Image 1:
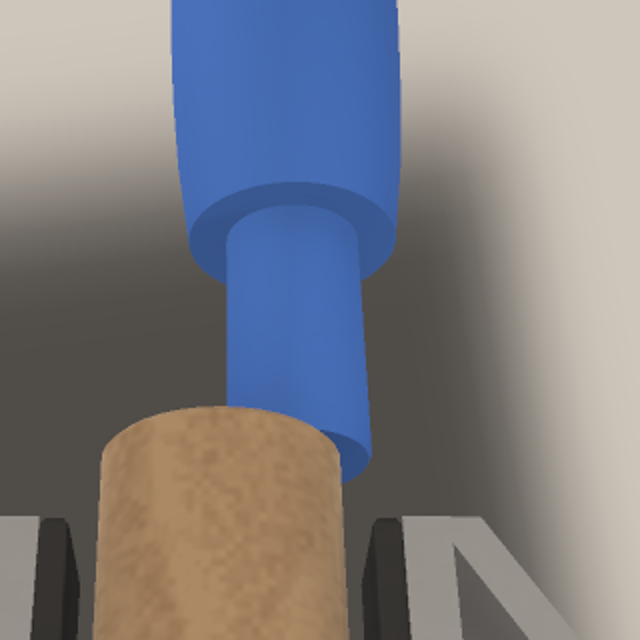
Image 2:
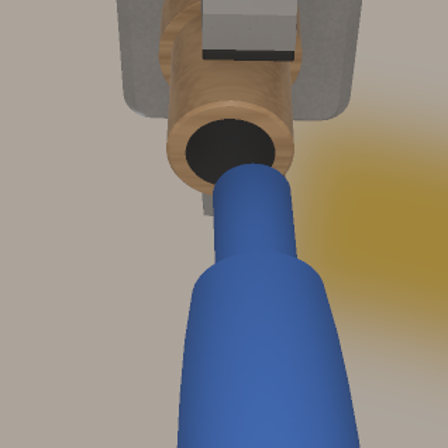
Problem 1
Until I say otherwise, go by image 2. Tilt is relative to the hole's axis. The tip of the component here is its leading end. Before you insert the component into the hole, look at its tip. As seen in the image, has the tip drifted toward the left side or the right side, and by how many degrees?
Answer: The left side, 2 degrees
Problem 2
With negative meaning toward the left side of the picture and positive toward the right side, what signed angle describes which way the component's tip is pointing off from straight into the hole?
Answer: -2°
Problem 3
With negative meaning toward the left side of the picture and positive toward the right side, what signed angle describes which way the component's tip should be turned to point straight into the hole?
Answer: +2°
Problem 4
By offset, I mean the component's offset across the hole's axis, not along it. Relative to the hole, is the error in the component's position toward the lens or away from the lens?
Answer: Away from the lens
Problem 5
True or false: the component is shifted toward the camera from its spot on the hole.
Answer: False
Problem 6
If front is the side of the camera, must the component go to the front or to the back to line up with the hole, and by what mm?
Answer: To the front, 4.9 mm.
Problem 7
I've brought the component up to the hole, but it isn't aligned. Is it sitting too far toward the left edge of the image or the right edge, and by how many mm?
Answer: The right edge, 2.3 mm
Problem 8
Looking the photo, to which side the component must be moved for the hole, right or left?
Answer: Left
